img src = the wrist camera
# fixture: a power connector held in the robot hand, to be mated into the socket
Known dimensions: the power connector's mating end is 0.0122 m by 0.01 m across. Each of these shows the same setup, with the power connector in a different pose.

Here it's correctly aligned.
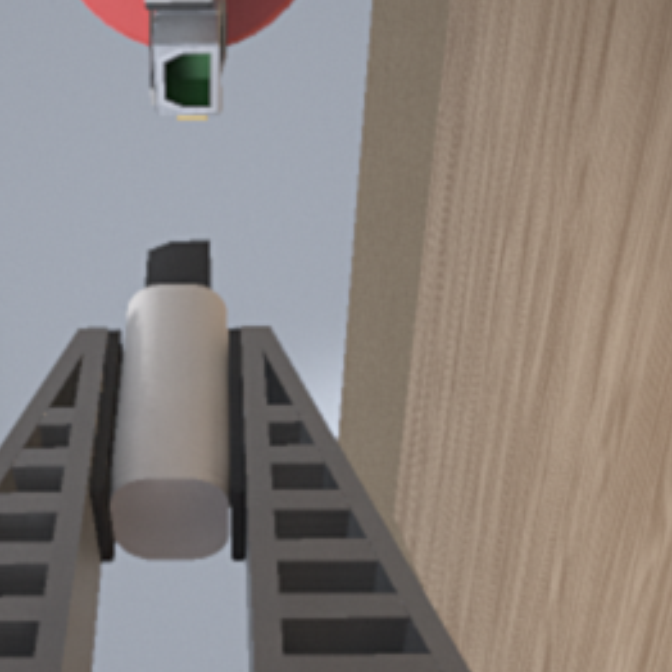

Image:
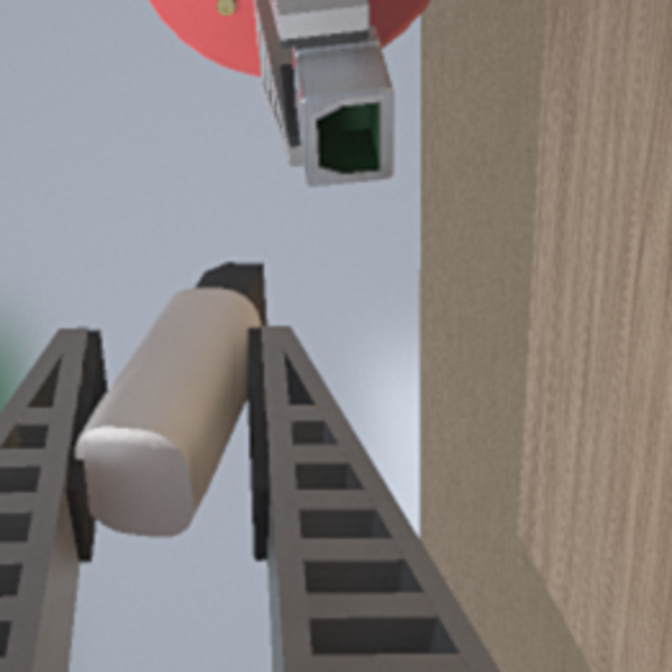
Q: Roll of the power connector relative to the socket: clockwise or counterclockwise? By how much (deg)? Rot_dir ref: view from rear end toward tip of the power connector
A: 0°
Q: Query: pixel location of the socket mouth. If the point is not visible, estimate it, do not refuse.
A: [349, 140]

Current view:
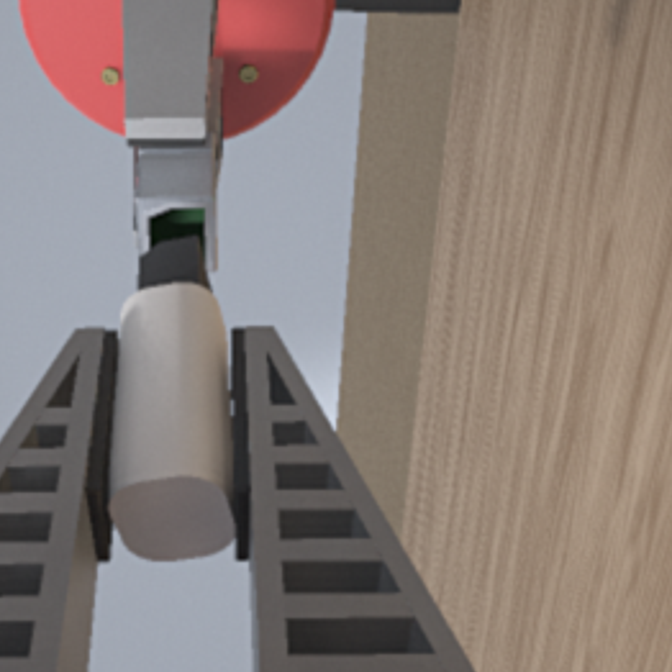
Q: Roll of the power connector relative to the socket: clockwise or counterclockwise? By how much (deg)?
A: counterclockwise, 11°
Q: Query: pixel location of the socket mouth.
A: [177, 237]

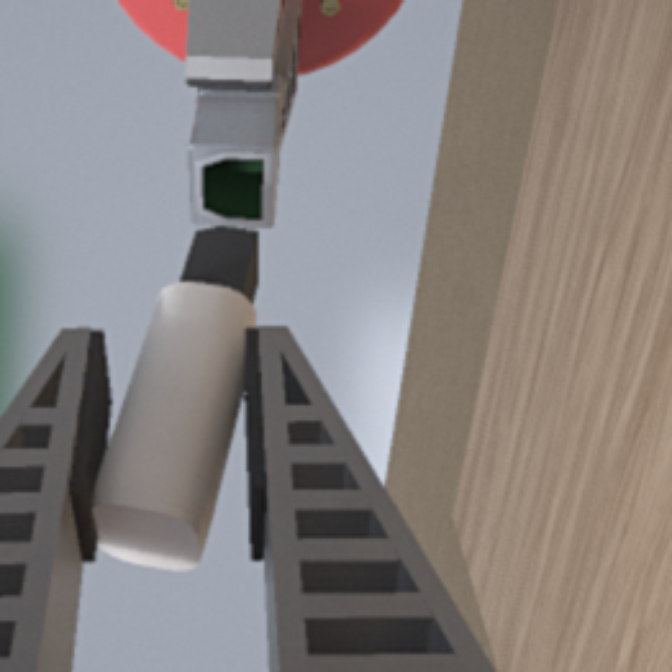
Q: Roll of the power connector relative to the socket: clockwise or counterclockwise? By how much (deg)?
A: 0°
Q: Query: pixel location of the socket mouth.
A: [232, 189]

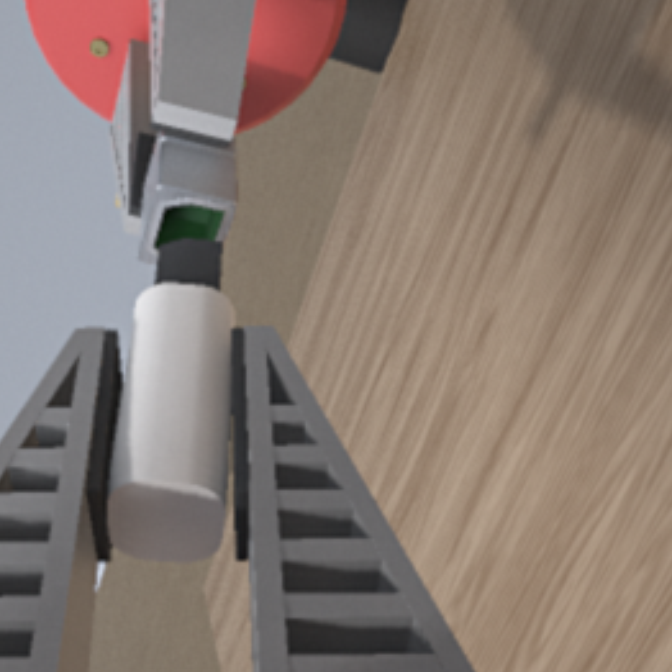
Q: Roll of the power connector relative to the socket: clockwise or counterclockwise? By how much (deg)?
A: counterclockwise, 12°
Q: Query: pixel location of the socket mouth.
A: [187, 233]

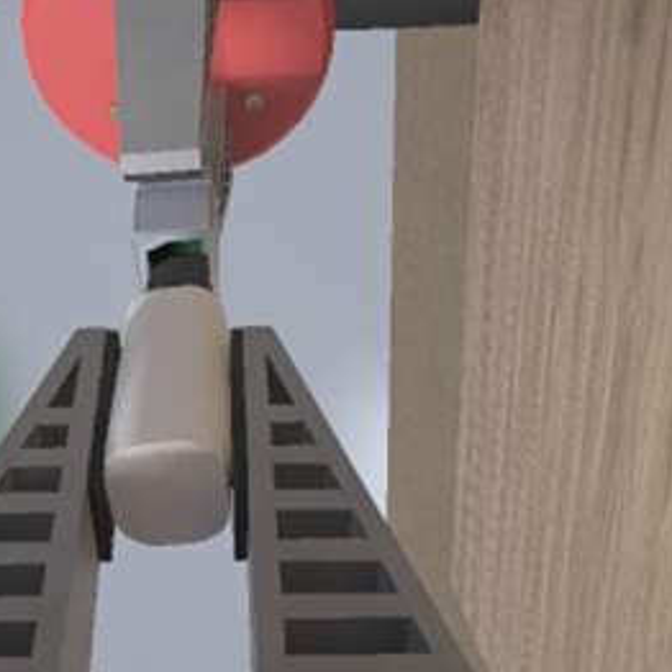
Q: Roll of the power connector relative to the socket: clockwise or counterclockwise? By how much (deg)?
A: counterclockwise, 2°
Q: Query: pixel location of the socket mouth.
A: [176, 269]

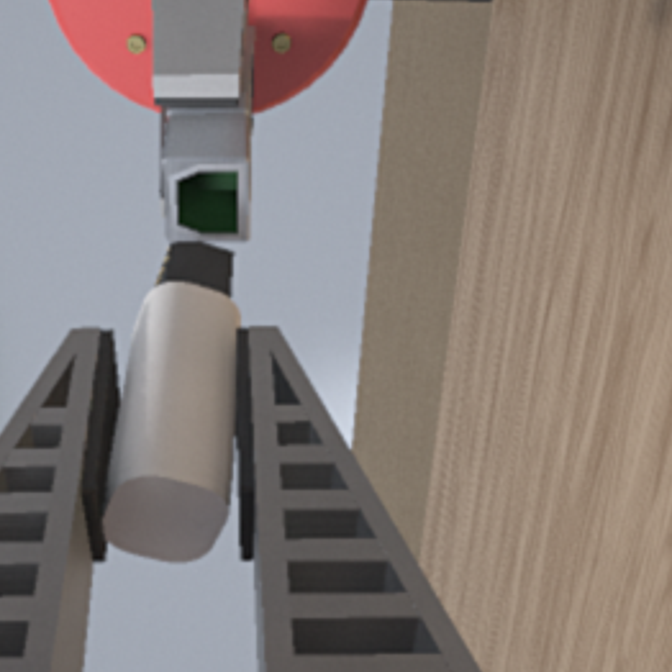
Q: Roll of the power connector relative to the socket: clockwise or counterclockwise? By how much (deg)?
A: clockwise, 19°
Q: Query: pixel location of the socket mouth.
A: [207, 203]

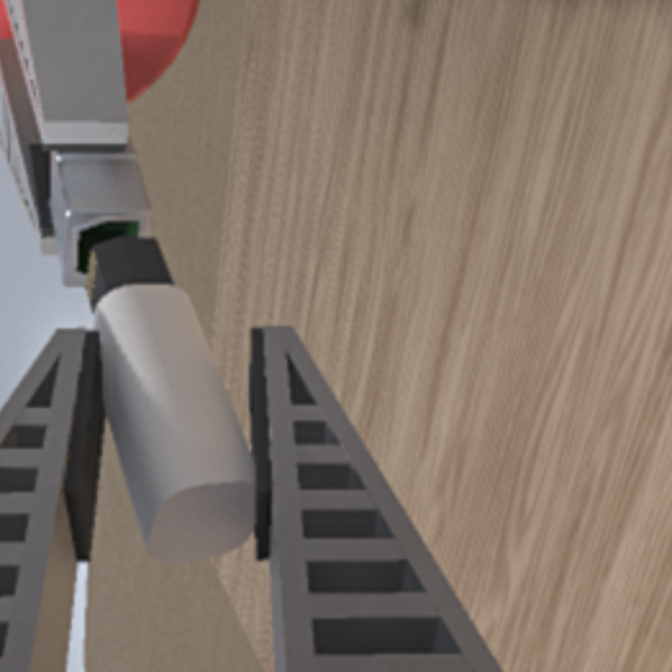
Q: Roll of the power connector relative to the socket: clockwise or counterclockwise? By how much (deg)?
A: clockwise, 5°
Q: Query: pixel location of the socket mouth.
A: [107, 250]
